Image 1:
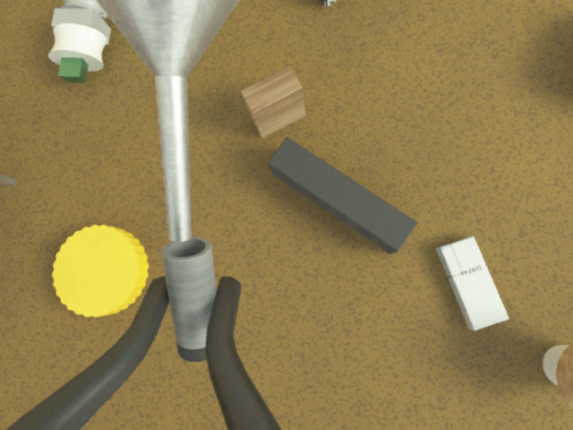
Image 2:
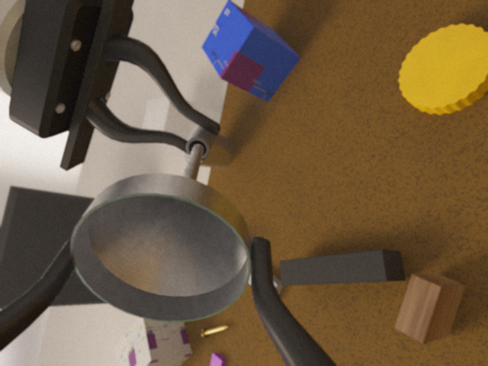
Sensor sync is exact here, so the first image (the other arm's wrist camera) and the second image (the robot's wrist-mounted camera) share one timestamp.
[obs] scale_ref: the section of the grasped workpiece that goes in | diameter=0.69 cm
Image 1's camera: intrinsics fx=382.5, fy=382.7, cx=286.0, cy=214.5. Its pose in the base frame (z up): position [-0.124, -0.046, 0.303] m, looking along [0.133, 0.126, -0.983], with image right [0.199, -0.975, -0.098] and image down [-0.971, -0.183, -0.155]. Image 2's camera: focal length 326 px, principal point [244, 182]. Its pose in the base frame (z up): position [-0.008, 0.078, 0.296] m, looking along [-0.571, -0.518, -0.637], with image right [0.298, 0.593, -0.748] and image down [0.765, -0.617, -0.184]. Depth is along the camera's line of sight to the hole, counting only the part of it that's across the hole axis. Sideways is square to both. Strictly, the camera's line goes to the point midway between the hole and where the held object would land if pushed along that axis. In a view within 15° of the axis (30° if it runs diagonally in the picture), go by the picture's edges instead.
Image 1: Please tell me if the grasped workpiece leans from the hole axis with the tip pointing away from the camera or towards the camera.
towards
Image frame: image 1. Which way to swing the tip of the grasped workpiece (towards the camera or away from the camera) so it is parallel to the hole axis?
away
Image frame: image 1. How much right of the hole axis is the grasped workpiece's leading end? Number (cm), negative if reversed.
-0.12
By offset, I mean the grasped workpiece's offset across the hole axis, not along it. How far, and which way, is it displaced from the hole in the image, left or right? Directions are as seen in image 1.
1.2 mm left
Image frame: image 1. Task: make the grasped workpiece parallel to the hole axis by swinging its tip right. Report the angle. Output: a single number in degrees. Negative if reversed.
4
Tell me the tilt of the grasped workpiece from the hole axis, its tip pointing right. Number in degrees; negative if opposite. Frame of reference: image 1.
-4
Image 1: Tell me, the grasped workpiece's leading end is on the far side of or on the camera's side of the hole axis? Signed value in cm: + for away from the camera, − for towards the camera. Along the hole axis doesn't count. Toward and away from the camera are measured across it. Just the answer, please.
0.09
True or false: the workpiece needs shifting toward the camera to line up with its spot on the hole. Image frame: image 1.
True
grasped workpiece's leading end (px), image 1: [180, 237]
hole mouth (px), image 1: [186, 247]
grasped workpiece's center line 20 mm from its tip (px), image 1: [175, 156]
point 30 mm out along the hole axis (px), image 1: [170, 126]
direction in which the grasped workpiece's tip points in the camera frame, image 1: [-0.03, 0.95, 0.32]
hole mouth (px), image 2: [197, 148]
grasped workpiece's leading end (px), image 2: [198, 148]
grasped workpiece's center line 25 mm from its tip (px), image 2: [190, 174]
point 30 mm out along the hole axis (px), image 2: [182, 174]
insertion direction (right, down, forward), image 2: [0.09, -0.46, 0.89]
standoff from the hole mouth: 0.27 cm
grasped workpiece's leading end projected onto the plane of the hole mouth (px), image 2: [199, 147]
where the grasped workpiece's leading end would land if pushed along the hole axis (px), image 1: [181, 246]
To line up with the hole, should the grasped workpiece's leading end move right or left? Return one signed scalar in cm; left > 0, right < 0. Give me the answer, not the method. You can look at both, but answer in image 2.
0.03
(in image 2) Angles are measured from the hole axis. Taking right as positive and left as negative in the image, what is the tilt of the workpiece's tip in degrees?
-6°
